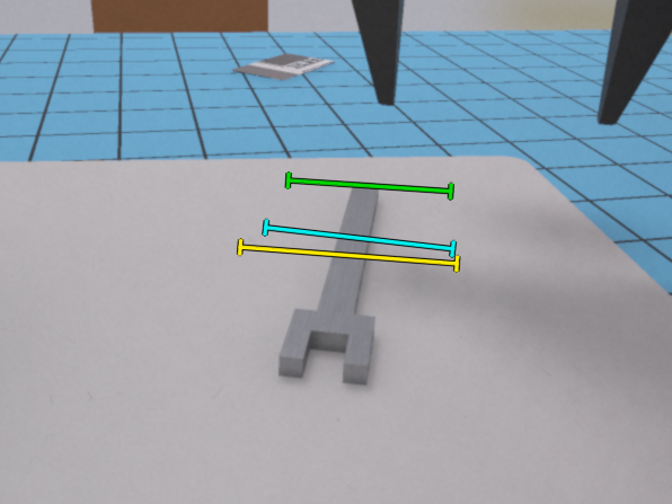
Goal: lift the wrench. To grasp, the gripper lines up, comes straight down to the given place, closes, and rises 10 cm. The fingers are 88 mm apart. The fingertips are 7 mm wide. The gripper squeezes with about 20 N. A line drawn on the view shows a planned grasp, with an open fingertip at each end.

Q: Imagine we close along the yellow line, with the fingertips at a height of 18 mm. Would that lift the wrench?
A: No.
